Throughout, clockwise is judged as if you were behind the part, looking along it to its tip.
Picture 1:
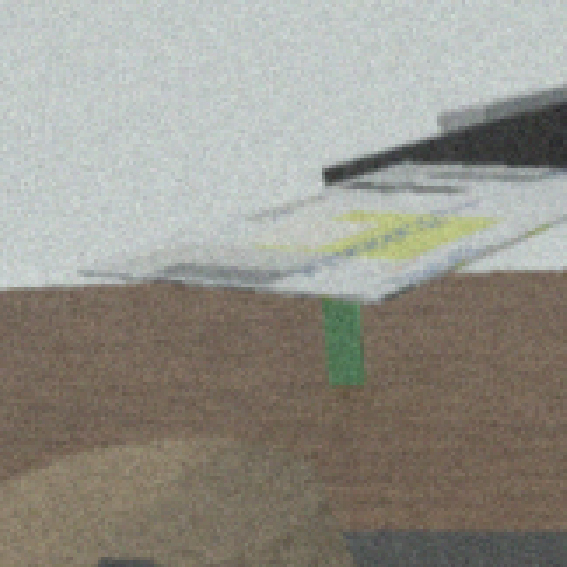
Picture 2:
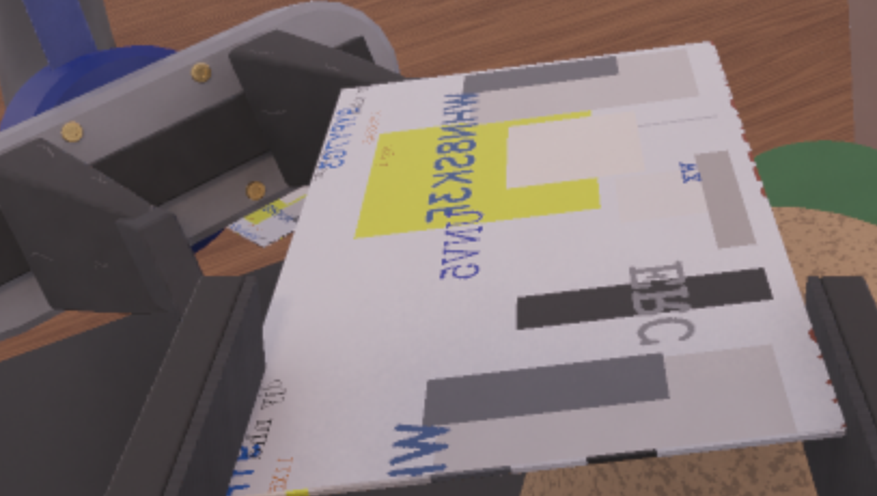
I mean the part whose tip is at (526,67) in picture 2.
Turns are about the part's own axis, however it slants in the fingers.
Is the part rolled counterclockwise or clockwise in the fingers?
counterclockwise
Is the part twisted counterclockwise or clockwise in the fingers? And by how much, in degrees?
8° counterclockwise
